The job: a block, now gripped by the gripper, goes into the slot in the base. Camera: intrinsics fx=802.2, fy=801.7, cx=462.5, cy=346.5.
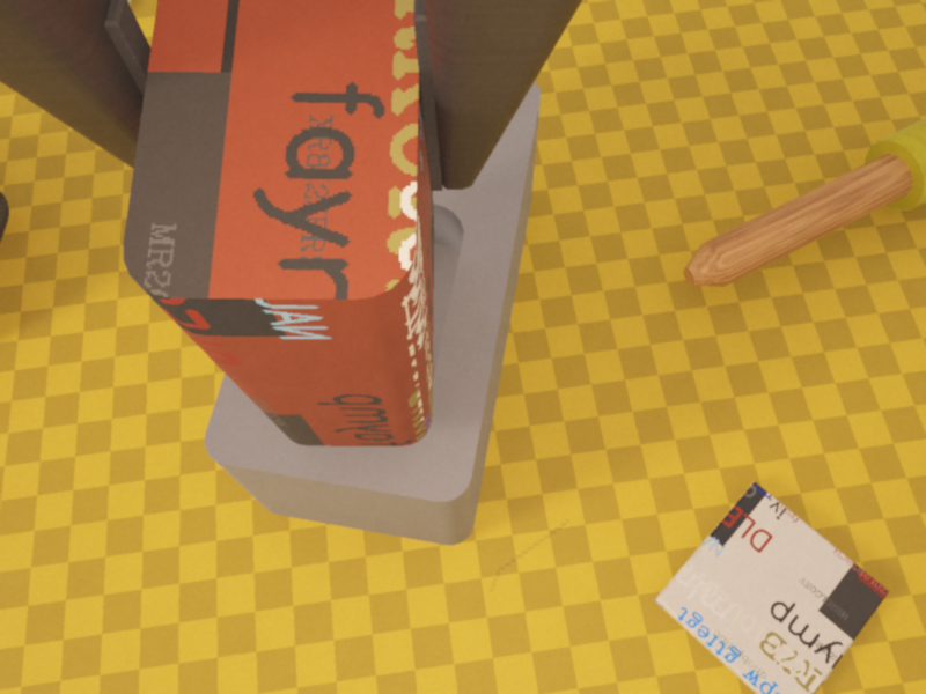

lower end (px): (360, 320)
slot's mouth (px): (368, 304)
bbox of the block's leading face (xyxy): [277, 206, 434, 446]
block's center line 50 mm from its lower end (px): (323, 204)
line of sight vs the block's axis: 21 degrees
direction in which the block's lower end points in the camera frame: [-0.02, 0.30, 0.95]
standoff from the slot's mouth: 9.6 mm
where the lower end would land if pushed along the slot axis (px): (366, 340)

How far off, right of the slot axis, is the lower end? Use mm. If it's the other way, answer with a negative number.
-2.7

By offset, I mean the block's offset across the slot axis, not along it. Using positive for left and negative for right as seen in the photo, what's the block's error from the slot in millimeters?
+2.7 mm

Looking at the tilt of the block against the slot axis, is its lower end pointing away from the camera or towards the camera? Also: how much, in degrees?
away, 7 degrees

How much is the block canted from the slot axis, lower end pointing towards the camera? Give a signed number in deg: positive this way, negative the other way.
-7

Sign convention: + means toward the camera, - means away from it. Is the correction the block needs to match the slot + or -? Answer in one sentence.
The correction is -.

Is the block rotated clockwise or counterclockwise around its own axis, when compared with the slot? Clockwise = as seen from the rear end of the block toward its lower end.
counterclockwise

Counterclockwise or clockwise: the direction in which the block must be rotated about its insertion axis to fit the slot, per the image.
clockwise

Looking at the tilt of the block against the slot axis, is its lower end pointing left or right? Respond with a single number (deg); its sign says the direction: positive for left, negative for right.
0
